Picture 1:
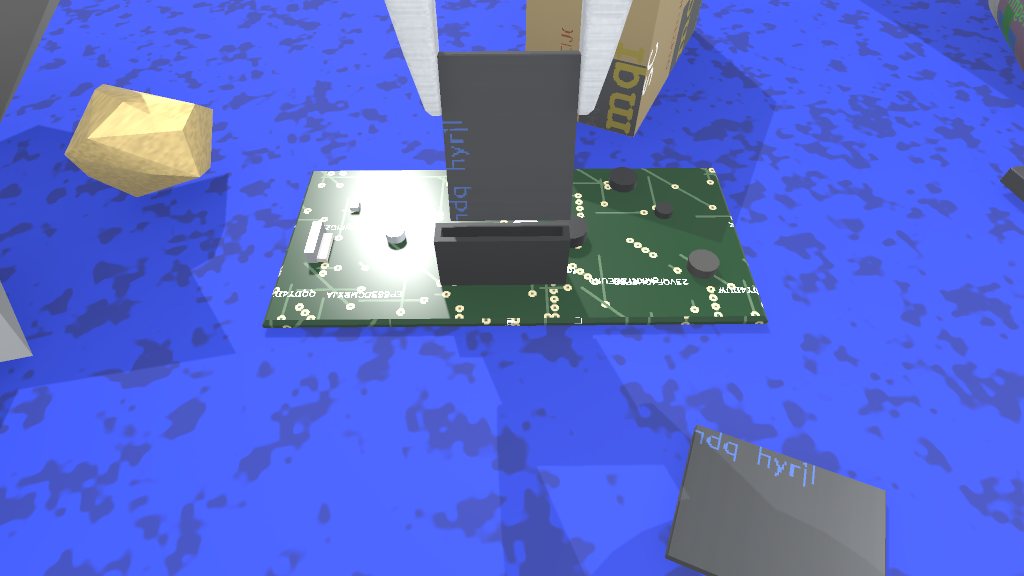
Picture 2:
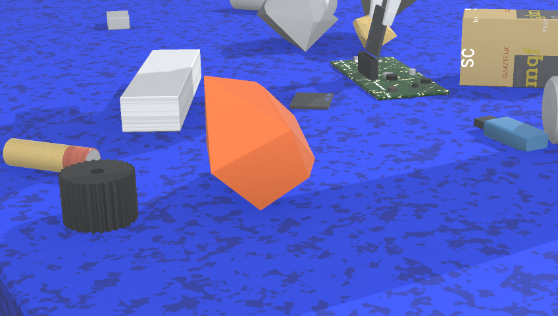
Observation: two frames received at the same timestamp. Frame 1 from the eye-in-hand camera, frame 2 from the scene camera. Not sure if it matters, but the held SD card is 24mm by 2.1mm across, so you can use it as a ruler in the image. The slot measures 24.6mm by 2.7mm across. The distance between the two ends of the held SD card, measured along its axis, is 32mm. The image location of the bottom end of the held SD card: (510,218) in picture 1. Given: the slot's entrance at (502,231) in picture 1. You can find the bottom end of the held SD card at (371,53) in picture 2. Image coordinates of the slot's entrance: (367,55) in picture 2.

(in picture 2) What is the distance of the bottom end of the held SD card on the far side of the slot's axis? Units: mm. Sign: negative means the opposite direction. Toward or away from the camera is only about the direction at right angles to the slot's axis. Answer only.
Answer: -1

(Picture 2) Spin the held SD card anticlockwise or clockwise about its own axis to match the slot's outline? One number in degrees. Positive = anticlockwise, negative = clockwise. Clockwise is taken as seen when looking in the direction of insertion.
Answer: 0.0

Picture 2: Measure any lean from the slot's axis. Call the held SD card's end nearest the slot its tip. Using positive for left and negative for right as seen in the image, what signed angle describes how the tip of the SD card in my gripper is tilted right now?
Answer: 13.2°

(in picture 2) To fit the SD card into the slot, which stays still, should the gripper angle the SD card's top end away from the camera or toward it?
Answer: Angle the top end 4.6 degrees toward the camera.

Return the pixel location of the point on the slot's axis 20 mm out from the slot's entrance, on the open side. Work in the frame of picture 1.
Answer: (500,150)

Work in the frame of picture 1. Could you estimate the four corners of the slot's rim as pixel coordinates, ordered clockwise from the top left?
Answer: (441,227), (562,226), (563,236), (440,237)

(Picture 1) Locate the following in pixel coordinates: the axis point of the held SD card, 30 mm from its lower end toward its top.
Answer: (509,64)

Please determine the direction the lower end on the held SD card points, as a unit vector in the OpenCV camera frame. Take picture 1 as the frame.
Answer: [0.00, 0.80, 0.61]

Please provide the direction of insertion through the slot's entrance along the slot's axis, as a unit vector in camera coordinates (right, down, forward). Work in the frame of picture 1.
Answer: [0.00, 0.63, 0.78]

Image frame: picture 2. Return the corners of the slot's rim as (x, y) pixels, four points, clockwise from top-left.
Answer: (360,52), (364,51), (375,59), (371,59)

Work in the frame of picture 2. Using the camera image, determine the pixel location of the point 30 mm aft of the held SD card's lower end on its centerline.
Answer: (382,10)

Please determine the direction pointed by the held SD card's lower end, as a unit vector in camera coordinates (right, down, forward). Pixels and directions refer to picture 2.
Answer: [-0.21, 0.94, 0.27]

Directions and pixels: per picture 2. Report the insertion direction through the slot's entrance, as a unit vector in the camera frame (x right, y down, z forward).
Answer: [0.02, 0.94, 0.33]

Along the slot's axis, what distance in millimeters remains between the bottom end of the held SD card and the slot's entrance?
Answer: 2 mm

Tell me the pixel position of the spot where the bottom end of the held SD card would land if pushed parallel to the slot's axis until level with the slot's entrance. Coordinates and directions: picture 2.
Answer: (371,56)

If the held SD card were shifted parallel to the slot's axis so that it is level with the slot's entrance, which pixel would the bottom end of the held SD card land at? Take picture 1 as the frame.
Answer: (510,224)
